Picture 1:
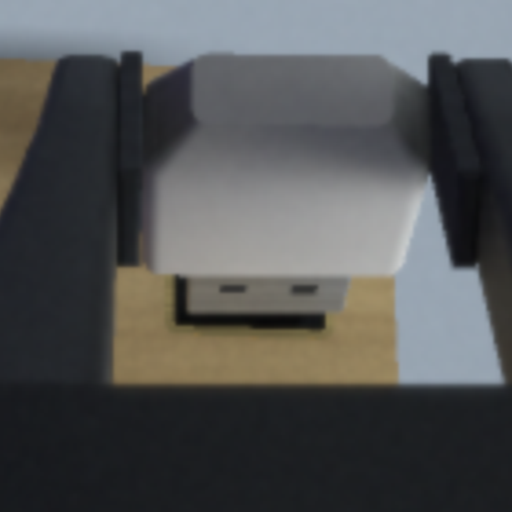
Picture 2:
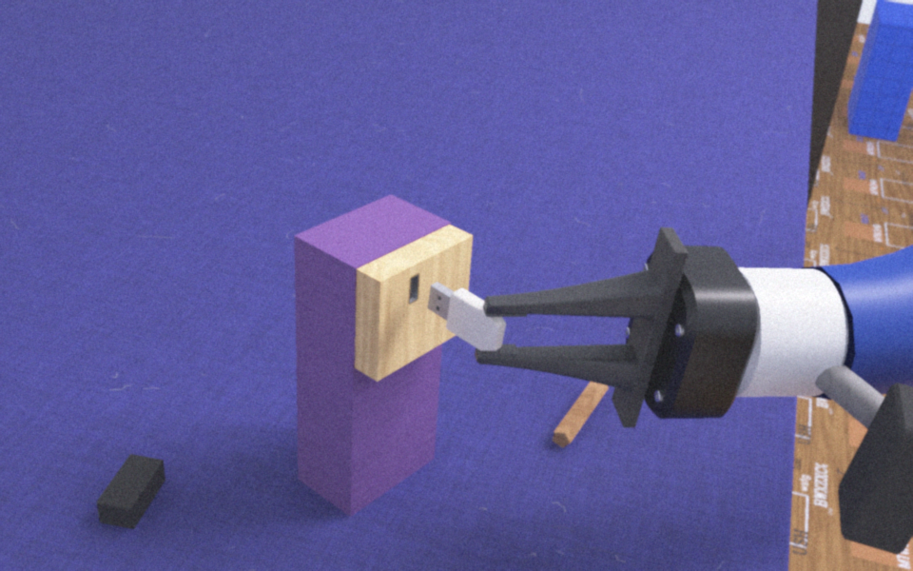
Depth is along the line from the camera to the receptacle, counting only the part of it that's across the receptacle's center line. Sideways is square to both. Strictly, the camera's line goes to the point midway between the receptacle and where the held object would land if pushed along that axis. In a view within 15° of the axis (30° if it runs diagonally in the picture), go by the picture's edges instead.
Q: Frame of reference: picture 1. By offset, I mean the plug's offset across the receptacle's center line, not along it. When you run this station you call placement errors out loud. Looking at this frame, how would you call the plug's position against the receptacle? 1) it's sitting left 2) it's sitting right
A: 2

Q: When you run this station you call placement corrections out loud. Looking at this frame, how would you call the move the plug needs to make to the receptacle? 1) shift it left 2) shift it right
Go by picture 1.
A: 1

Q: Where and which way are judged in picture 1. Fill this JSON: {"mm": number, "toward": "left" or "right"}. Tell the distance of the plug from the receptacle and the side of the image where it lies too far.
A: {"mm": 0.7, "toward": "right"}

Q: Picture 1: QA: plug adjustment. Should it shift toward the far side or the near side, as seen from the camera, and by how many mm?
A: Far side, 1.8 mm

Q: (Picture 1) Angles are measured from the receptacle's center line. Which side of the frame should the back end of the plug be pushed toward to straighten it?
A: Right

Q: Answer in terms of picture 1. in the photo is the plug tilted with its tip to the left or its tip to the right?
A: right

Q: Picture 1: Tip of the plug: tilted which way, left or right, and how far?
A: 4° to the right

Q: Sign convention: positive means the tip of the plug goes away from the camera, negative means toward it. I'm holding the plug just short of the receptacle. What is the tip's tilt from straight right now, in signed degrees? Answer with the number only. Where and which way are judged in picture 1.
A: 2

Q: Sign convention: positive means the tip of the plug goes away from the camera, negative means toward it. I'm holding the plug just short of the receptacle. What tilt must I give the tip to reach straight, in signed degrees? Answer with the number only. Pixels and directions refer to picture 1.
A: -2

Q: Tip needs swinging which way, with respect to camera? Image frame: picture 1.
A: Toward the camera.
